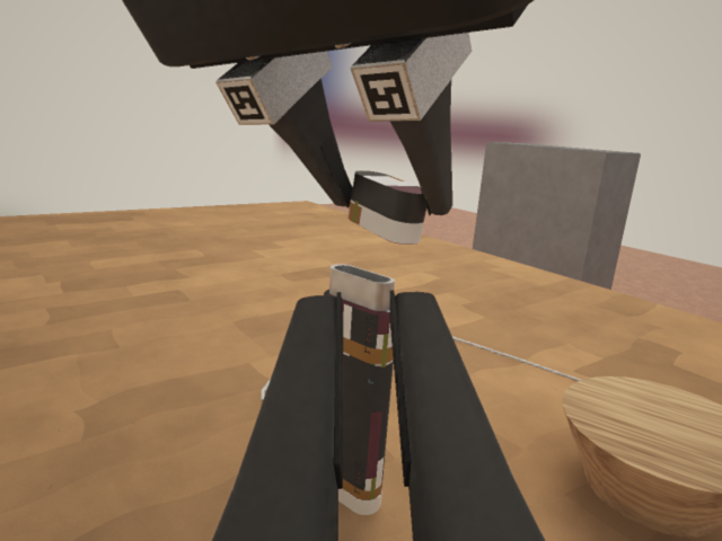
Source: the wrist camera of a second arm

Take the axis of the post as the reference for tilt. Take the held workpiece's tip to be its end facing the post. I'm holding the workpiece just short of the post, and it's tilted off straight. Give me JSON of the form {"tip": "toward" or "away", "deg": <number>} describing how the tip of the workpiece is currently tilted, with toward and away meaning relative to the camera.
{"tip": "away", "deg": 4}

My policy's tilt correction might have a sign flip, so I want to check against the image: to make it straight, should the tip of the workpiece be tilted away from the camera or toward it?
The tip should be tilted toward the camera.

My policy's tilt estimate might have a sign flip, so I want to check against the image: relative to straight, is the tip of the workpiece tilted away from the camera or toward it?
The tip is tilted away from the camera.

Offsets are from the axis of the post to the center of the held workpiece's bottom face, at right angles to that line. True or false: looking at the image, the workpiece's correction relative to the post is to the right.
False

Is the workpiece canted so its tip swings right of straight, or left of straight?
Left
